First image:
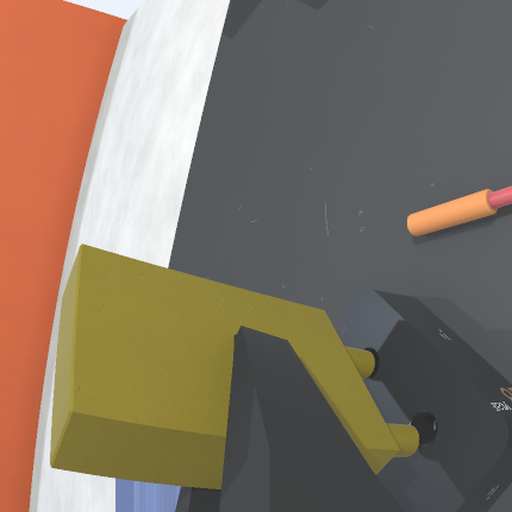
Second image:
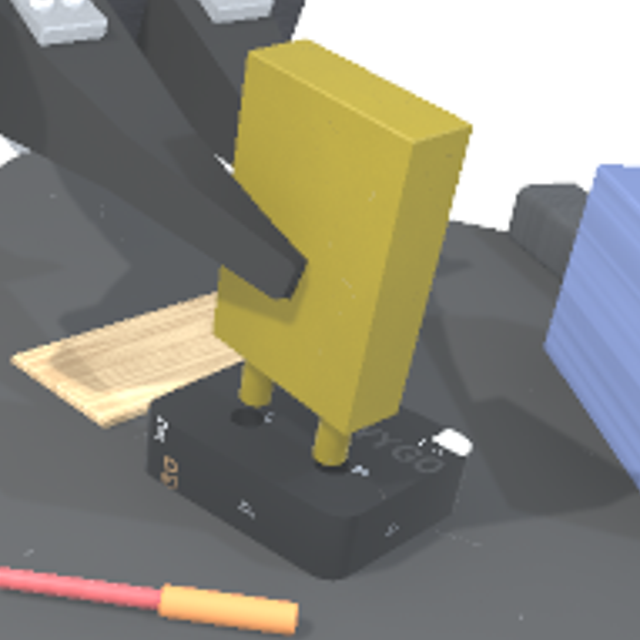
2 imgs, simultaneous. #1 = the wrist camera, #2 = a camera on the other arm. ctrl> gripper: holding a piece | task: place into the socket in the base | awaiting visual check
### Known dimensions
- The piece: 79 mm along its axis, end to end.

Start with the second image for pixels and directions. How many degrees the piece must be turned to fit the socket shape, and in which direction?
6.9° counterclockwise
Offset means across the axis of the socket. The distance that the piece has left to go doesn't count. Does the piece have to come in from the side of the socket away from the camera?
Yes
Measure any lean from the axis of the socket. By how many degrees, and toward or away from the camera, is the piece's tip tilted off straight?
5.3 degrees, away from the camera.
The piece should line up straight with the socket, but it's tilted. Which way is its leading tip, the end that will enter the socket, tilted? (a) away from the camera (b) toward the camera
a
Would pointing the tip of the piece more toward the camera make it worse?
No
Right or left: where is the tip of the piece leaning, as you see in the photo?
left
